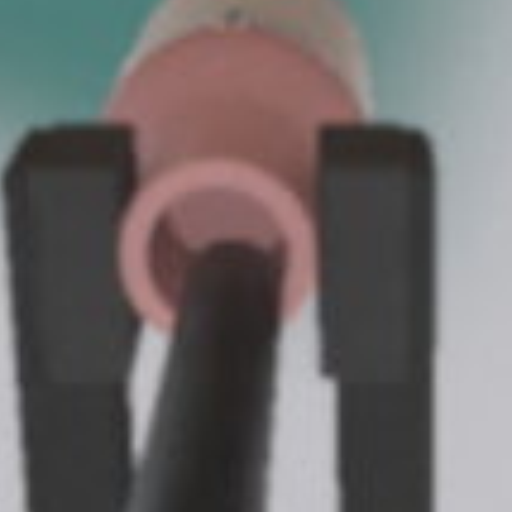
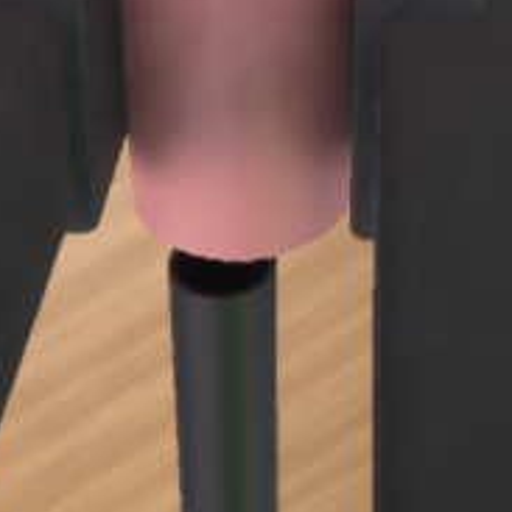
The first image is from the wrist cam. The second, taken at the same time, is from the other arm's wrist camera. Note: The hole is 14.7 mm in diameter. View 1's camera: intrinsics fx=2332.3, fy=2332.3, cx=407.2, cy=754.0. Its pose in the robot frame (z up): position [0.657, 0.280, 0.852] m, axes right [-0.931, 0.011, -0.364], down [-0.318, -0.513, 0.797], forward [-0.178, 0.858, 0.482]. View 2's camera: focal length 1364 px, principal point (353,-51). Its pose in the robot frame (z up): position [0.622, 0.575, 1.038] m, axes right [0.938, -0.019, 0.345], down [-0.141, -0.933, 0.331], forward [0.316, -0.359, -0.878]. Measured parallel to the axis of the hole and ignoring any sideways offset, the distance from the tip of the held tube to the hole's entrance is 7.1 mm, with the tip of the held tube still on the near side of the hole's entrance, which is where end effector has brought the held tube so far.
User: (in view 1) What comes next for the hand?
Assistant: Shift the held tube 1.9 mm left. Then slide it straight in.
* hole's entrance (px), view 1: (217,258)
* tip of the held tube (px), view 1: (234,288)
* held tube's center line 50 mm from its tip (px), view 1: (210,440)
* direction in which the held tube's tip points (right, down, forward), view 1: [-0.03, -0.42, 0.91]
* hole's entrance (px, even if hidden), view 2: (242,191)
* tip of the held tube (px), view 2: (222,261)
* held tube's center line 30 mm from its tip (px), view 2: (229,490)
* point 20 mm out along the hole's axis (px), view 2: (246,355)
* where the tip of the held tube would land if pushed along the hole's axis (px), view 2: (220,200)
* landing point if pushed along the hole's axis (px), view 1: (236,272)
